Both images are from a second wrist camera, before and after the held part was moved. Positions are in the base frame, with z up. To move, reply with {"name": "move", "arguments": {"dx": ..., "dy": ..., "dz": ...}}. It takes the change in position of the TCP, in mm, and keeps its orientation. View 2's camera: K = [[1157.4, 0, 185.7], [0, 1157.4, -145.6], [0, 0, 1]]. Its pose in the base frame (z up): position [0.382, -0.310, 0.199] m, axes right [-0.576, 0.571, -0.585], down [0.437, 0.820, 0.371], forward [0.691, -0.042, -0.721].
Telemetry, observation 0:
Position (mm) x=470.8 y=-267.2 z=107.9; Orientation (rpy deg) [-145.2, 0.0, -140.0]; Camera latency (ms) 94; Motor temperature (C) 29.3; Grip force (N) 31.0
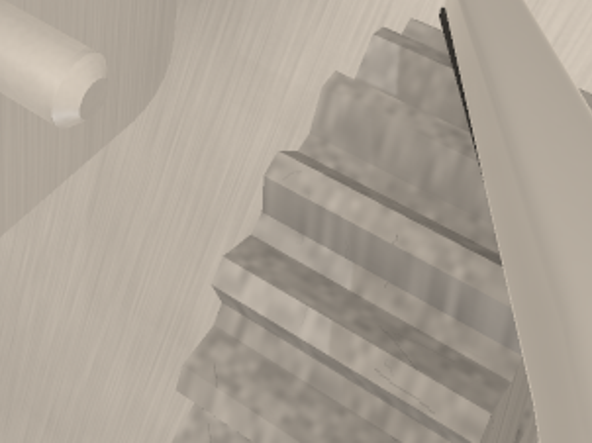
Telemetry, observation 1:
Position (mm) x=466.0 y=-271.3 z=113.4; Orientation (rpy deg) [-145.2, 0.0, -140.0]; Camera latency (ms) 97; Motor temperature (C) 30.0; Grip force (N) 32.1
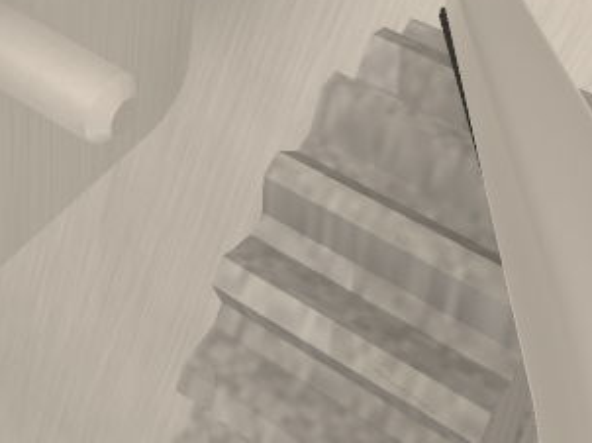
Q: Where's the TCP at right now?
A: x=466.0 y=-271.3 z=113.4
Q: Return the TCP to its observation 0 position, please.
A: {"name": "move", "arguments": {"dx": 4.8, "dy": 4.1, "dz": -5.5}}
